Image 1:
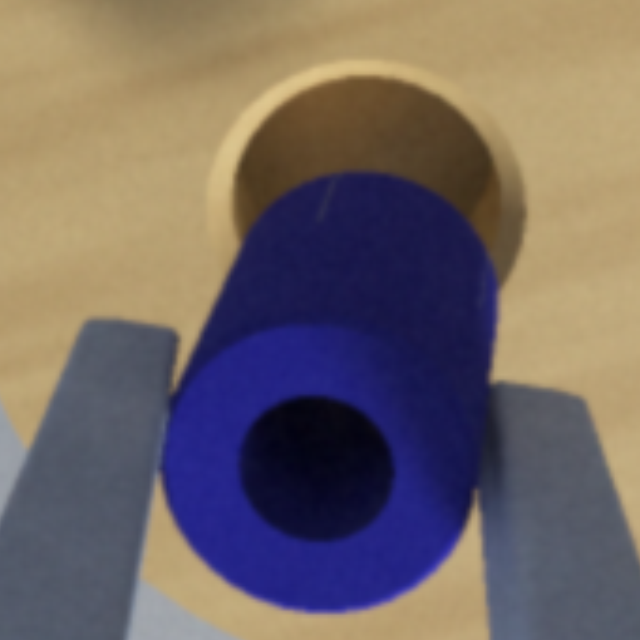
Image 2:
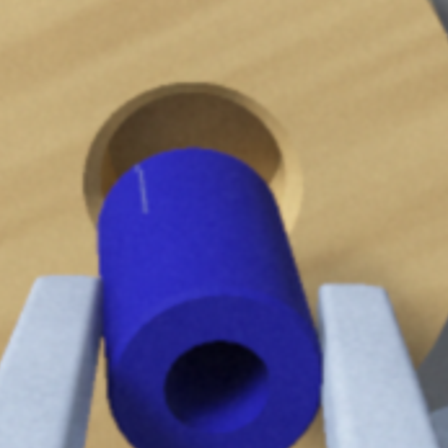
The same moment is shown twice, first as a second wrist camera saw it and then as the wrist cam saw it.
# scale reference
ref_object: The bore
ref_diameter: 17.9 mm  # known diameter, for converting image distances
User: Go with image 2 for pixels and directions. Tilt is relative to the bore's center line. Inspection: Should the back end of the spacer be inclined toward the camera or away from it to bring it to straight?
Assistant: The back end should be inclined 3° toward the camera.

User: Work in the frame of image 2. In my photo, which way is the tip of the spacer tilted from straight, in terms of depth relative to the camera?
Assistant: Toward the camera

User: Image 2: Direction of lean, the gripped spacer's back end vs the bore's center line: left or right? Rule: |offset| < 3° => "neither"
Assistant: right
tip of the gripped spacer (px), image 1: (364, 300)
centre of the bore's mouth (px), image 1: (366, 212)
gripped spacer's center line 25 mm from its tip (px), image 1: (316, 466)
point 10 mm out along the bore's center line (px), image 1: (366, 272)
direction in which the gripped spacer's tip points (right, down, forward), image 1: [0.11, -0.22, 0.97]
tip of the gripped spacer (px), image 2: (189, 233)
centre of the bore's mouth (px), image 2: (192, 185)
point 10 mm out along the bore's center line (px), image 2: (190, 226)
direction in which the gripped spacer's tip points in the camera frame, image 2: [-0.09, -0.34, 0.94]
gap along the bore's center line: 12.9 mm
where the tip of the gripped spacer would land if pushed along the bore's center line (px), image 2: (193, 179)
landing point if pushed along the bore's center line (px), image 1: (364, 220)

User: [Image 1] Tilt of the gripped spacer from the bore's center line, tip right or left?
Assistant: right

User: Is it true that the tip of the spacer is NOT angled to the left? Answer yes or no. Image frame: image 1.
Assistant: yes
